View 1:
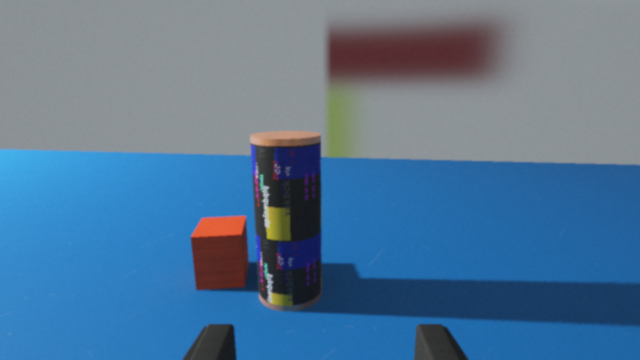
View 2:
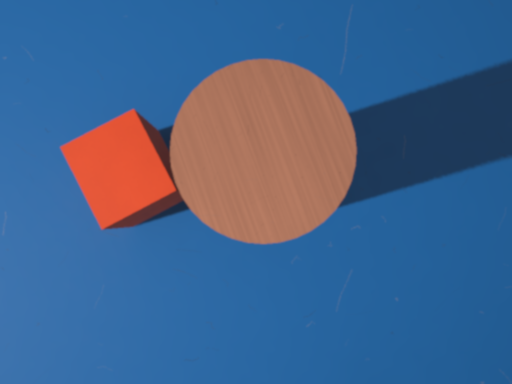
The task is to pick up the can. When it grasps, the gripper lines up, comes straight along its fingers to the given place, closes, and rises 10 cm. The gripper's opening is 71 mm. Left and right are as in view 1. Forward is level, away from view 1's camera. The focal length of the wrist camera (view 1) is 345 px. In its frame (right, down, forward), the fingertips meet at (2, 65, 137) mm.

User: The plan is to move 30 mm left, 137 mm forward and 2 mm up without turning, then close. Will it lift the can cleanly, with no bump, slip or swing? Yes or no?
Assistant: Yes

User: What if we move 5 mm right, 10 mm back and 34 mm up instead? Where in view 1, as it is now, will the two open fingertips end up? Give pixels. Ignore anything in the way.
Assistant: (236, 279) and (441, 279)

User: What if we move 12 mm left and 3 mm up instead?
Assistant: (204, 337) and (384, 338)
